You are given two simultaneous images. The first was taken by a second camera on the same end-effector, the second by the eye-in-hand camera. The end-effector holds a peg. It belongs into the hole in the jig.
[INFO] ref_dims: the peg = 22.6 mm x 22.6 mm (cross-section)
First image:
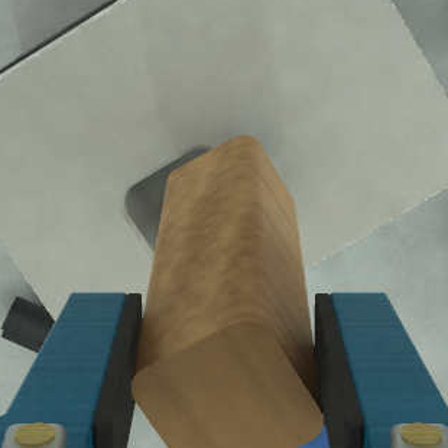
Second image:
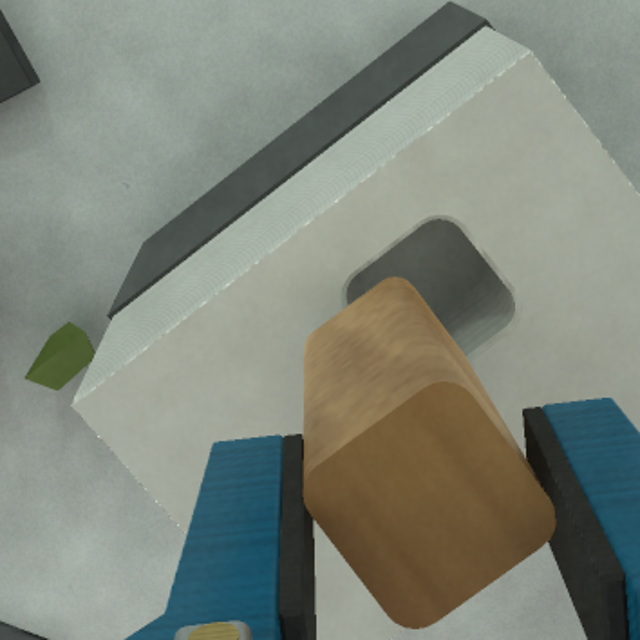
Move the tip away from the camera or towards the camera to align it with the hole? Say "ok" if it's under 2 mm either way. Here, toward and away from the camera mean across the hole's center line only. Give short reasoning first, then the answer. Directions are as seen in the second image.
The second image: tip at (385, 358), hole at (431, 303)
The first image: tip at (231, 195), hole at (189, 213)
Let g be the gap along the axis, d the offset away from the second image's camera, and s the offset to the right in the second image
s ≈ -10.3 mm
In the second image it looks 6.4 mm out along the axis: 0.32 g + 0.95 d + 0.07 s = 6.4
In the first image it looks -5.1 mm out along the axis: 0.3 g - 0.92 d + 0.26 s = -5.1
Solving: g = 7.3 mm, d = 5.0 mm
So: Towards
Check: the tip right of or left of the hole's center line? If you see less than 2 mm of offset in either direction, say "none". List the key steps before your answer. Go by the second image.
Tip at (385, 358), hole at (431, 303)
Gap along the axis ≈ 7.5 mm
Pushed straight in, it lands at (383, 343)
Its miss has a component of 57.4 px left
Scale that way ≈ 5.59 px/mm
Offset = 57.4 / 5.59 = 10.3 mm
So: Left
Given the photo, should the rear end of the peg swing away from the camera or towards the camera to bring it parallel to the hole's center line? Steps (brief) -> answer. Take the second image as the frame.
If it were straight, the peg would be seen about 20° from end-on
It's seen about 13° from end-on
Its rear end leans 20 - 13 = 7° towards the camera, so its tip points away from the camera
So: Away
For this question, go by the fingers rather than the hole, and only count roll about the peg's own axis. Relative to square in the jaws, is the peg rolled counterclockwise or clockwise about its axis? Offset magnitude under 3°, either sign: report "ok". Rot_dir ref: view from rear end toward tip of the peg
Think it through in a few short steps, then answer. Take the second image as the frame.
Across its tip, its midline runs from (333, 396) to (438, 319)
Square in the fingers, that would run from (321, 365) to (450, 350)
So it's rolled about 30° counterclockwise
So: Counterclockwise
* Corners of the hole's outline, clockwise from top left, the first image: (115, 196), (207, 141), (263, 230), (173, 284)
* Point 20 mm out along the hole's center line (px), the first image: (186, 242)
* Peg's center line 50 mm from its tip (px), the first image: (229, 314)
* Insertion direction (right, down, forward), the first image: [0.00, -0.19, 0.98]
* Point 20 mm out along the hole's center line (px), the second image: (444, 340)
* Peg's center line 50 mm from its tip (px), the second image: (410, 440)
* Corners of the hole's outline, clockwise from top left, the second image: (335, 292), (444, 209), (527, 313), (418, 393)
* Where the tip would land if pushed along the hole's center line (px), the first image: (231, 186)
